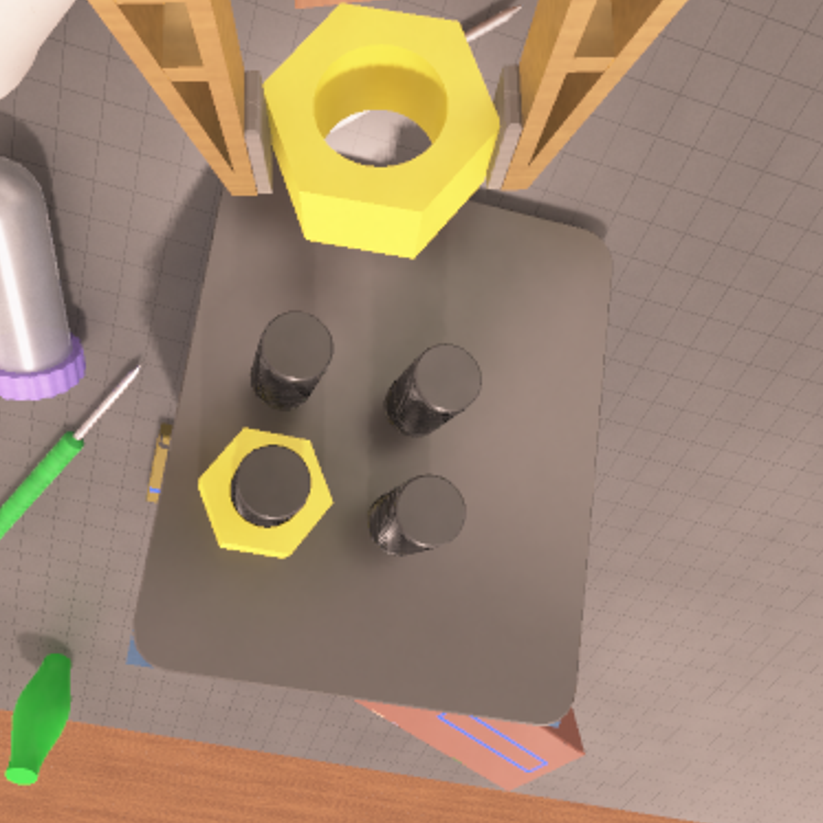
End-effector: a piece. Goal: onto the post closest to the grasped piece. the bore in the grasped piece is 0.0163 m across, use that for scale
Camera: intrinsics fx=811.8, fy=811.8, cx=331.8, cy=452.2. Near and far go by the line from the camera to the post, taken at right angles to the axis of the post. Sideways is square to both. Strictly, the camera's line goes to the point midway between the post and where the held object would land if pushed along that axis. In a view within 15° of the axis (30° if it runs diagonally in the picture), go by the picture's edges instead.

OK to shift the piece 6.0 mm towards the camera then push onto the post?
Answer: No. Swing the piece's rear end 11° right and 5° away from the camera, pivoting on its leading end. Then make that move, and slide it straight on.

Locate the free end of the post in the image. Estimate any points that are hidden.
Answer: (297, 345)

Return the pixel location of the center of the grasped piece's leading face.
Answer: (377, 163)

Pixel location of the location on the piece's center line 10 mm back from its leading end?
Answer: (379, 122)

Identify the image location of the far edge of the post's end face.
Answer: (311, 315)

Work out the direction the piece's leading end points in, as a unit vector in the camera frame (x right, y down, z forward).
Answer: [0.03, 0.17, 0.98]

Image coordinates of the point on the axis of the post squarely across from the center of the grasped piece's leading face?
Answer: (364, 201)

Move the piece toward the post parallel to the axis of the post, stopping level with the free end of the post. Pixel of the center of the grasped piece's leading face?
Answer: (306, 319)
